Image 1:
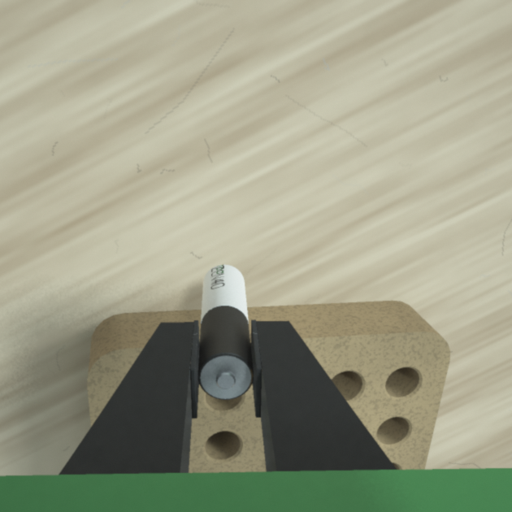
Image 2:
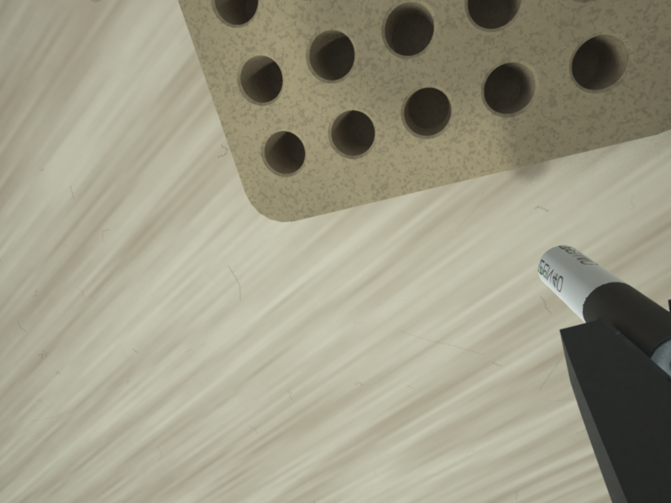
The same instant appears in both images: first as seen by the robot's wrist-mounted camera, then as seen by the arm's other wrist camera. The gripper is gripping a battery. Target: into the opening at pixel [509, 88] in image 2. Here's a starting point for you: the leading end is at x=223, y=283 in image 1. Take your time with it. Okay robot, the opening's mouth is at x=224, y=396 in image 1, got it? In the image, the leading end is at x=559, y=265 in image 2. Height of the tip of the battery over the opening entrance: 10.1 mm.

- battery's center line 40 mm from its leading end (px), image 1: x=225, y=366
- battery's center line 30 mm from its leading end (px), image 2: x=629, y=322
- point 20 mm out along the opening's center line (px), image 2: x=525, y=90
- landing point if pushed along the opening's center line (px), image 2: x=550, y=251
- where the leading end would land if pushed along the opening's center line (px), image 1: x=217, y=268
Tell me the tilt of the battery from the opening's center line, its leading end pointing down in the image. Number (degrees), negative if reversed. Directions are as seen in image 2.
2.7
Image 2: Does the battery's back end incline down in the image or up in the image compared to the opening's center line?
up
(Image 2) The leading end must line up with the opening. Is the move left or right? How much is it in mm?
left, 14.8 mm
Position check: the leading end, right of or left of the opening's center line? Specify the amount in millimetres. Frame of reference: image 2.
right, 14.8 mm
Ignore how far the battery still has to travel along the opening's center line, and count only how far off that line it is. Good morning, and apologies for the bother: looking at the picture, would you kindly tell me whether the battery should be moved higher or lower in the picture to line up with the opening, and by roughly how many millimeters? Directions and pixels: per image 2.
Higher, by 39.4 mm
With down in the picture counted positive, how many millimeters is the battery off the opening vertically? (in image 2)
39.4 mm
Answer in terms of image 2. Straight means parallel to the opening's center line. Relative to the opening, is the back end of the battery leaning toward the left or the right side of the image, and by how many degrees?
Toward the right side, 8.2 degrees
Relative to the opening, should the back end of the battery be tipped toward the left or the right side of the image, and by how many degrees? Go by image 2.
Toward the left side, 8.2 degrees
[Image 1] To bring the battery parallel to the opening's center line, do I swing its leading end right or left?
left
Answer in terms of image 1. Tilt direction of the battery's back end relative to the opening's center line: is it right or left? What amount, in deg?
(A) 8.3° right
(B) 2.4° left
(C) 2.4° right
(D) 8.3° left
D
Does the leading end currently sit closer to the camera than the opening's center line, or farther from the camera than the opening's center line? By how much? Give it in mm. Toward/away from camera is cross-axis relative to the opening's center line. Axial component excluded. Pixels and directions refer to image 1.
closer, 41.0 mm
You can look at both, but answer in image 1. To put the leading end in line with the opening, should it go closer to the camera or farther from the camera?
farther
